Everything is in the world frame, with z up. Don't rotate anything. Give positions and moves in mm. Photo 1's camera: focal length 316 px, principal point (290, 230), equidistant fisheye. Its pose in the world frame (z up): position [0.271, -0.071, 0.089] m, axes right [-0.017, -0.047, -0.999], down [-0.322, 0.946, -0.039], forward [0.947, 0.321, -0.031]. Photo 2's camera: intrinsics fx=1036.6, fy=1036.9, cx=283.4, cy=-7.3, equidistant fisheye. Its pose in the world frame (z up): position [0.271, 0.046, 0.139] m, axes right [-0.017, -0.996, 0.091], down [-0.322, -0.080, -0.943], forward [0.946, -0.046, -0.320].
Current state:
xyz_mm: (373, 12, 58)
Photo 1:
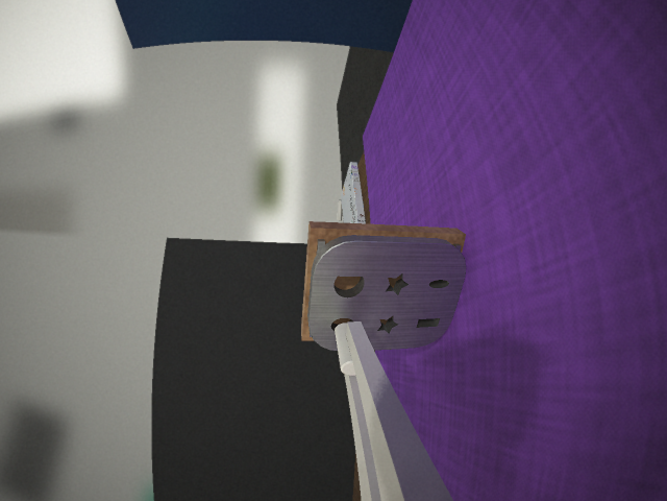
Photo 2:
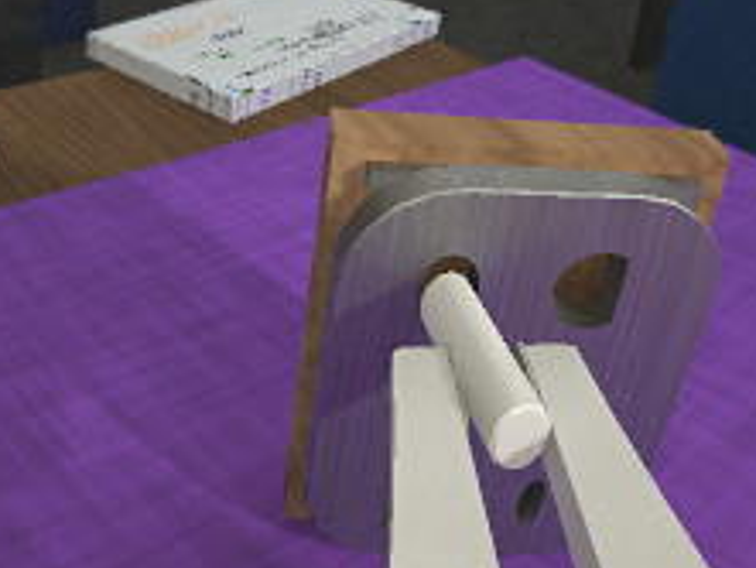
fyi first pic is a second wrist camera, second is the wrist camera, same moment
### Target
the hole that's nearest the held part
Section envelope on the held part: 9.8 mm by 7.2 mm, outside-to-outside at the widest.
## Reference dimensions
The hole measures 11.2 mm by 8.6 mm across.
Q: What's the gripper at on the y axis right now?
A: 12 mm
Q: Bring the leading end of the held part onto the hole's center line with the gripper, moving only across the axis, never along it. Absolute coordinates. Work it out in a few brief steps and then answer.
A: Now at (373, 12, 58)
Move by (0, -1, 1)
x: 373 + 0 = 373
y: 12 - 1 = 11
z: 58 + 1 = 59
=> (373, 11, 59)
